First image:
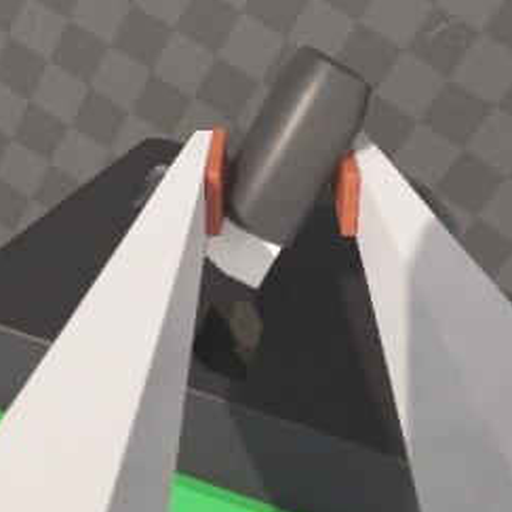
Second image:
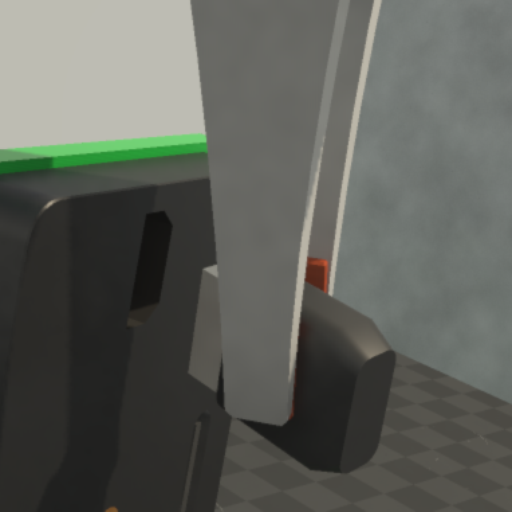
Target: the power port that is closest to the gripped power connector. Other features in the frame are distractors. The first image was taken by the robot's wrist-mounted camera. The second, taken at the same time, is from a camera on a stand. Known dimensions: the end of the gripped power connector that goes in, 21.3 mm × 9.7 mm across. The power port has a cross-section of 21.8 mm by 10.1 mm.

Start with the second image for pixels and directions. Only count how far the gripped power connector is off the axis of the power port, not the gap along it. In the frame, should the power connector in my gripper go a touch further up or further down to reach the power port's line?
up
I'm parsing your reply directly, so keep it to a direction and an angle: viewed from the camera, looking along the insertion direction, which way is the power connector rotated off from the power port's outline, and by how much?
counterclockwise 11°
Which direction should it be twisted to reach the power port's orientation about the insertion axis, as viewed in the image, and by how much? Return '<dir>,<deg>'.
clockwise,11
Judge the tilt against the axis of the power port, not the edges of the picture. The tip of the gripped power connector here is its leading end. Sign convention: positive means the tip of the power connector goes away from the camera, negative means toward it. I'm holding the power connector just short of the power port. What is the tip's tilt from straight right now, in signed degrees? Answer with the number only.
12
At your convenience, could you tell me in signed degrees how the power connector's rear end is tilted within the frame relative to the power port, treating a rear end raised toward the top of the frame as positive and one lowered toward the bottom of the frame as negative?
-11°
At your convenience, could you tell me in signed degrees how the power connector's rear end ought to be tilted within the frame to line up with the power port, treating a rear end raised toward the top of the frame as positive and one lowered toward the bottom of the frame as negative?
+11°
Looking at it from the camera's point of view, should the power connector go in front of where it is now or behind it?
front
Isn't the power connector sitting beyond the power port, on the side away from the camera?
Yes
